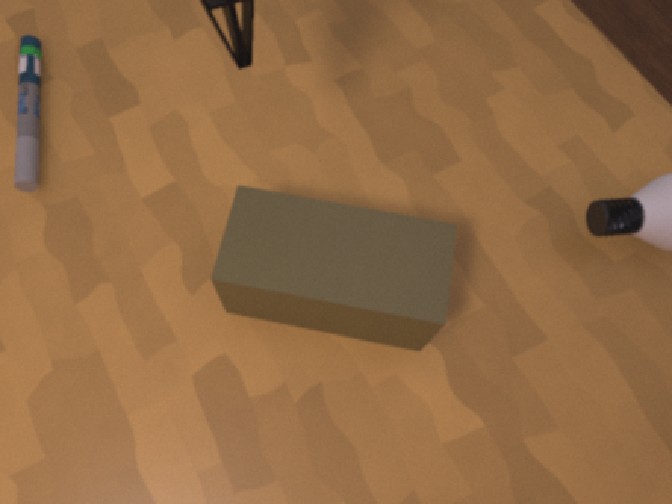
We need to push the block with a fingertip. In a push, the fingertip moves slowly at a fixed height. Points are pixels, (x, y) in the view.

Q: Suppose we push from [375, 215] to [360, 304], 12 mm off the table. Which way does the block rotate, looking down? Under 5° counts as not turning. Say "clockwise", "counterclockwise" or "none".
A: clockwise

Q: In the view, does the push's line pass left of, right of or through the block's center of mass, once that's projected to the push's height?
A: Right of it

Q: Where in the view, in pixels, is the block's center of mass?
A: [332, 271]

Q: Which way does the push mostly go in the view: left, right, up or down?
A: down
